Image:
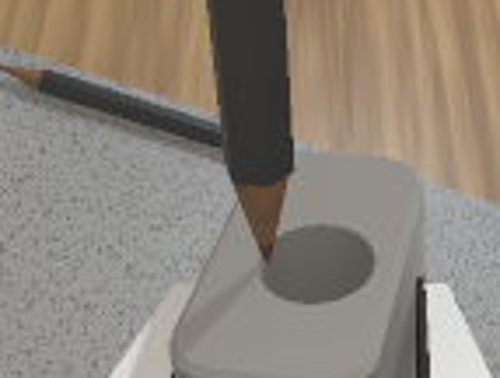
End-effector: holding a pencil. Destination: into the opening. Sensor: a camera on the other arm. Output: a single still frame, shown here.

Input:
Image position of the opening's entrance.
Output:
x=316, y=262
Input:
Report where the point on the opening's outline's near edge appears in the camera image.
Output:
x=323, y=303
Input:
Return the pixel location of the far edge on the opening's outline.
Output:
x=311, y=225
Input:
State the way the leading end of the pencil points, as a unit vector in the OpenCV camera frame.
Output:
[-0.01, 0.77, 0.64]
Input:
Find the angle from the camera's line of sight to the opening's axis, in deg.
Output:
48.1
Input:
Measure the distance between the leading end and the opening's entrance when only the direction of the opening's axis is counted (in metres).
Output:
0.000
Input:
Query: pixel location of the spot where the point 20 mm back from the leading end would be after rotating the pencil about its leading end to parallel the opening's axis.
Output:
x=249, y=142
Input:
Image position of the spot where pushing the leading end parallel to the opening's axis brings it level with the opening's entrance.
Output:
x=267, y=260
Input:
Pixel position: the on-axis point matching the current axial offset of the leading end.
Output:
x=316, y=261
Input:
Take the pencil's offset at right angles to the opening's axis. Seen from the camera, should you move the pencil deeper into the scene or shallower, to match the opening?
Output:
Shallower
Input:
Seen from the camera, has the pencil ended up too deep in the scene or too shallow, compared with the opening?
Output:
Too deep
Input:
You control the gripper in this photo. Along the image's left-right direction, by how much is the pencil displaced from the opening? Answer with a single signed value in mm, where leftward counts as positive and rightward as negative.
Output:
+7 mm
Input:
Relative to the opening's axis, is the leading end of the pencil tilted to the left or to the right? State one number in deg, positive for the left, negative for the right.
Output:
2.7
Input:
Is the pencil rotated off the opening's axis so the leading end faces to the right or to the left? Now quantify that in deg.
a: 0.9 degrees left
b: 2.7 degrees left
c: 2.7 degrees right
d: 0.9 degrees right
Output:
b
